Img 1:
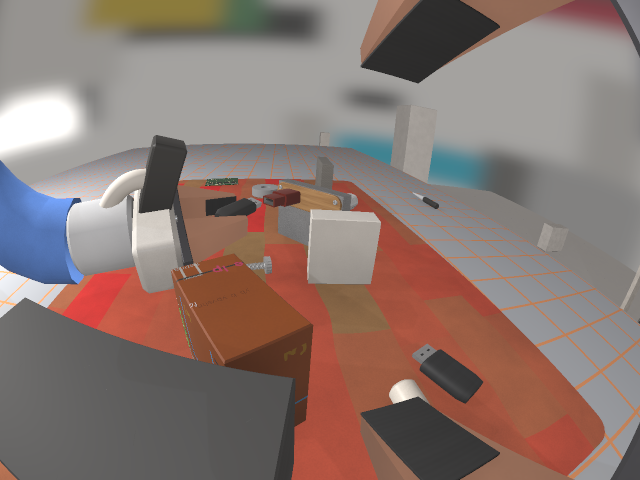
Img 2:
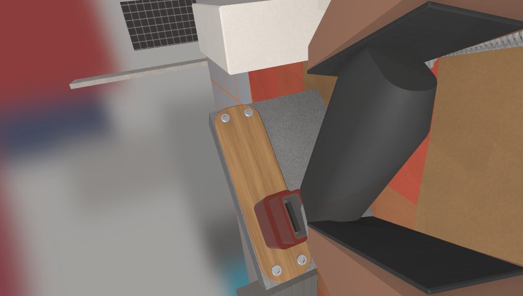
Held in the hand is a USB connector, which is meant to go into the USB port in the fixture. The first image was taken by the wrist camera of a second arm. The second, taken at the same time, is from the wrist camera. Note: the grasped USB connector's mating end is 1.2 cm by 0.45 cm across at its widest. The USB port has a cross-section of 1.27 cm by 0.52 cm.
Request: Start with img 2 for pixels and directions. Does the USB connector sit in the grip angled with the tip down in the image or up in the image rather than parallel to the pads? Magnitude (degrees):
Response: 38 degrees down
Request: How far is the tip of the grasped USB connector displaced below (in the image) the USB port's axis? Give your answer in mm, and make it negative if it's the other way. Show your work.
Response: Tip at (312,227), USB port at (297,215)
Gap along the axis ≈ 11.5 mm
Pushed straight in, it lands at (299,228)
Its miss has a component of 13.8 px down in the image
Scale that way ≈ 3.28 px/mm
Offset = 13.8 / 3.28 = 4.2 mm
So: +4.2
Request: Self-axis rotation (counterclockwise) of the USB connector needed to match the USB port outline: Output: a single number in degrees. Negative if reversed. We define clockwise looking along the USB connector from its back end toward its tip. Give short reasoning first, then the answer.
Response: Across its tip, its midline runs from (305,227) to (320,226)
Matched to the USB port, that would run from (305,229) to (319,224)
So it's rolled about 15° clockwise
So: +15
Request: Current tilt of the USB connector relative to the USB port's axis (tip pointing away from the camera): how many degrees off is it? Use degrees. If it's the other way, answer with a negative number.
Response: +4
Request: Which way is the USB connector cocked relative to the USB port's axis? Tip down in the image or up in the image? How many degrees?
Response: 20 degrees down
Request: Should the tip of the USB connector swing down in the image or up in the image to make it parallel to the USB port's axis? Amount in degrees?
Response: 20 degrees up
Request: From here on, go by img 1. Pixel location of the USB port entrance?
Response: (268,201)
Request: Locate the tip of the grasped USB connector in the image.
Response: (255,201)
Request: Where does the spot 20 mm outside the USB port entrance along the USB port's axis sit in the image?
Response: (251,205)
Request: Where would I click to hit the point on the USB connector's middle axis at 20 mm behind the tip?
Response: (243,207)
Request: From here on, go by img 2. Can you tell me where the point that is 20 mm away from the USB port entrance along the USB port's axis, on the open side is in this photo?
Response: (322,208)
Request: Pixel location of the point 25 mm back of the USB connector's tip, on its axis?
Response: (338,179)
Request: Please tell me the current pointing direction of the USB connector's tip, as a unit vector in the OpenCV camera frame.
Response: [-0.06, 0.62, 0.78]
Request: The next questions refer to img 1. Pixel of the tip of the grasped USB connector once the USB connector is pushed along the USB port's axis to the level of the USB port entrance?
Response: (265,199)
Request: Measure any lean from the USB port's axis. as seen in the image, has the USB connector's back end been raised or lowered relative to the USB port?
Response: it's been lowered.
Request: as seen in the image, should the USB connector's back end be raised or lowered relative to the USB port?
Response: it should be raised.
